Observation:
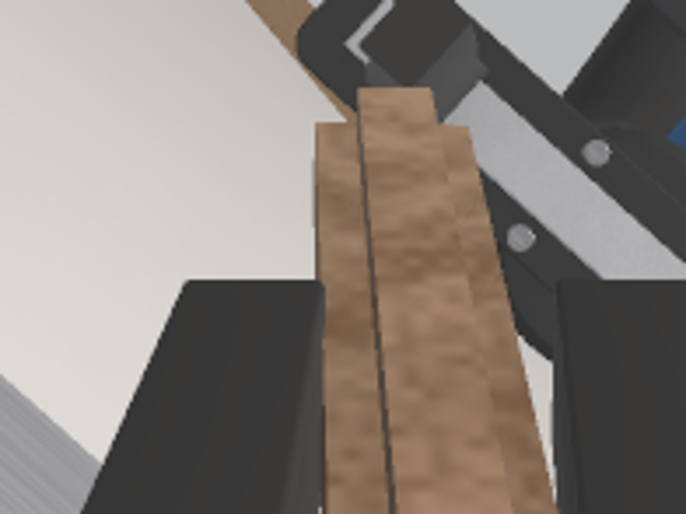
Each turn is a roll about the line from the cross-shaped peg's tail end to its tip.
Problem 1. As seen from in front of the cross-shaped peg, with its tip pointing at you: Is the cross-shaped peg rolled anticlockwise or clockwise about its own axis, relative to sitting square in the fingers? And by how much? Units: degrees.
4 degrees anticlockwise
